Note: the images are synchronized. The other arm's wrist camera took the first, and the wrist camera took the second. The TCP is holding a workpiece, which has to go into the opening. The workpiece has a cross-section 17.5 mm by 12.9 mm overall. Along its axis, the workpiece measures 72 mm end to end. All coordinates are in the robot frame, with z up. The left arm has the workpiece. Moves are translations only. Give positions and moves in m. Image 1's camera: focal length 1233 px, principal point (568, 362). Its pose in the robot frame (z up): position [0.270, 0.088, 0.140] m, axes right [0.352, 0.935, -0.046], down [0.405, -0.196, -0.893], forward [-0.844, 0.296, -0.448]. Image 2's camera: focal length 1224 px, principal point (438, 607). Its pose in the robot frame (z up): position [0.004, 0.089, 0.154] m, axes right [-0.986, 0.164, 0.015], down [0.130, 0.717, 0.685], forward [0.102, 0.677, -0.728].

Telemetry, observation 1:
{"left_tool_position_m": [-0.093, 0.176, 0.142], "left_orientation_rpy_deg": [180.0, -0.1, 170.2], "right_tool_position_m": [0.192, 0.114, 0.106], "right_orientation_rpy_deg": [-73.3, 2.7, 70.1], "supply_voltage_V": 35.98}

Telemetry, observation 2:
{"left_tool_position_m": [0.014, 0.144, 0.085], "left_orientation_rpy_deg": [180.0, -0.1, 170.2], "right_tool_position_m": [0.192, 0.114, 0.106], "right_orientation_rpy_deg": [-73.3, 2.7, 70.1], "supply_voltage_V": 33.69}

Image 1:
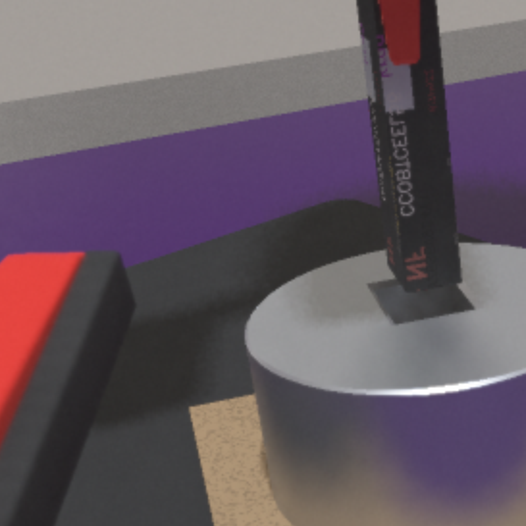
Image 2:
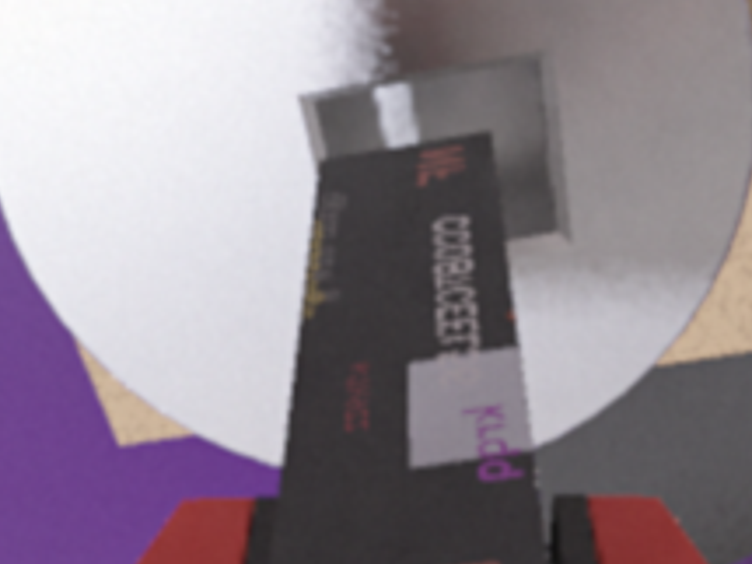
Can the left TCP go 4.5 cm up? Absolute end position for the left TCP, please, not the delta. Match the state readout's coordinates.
[0.014, 0.144, 0.130]
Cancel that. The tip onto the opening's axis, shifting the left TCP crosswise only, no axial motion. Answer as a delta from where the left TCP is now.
[-0.003, 0.000, 0.000]
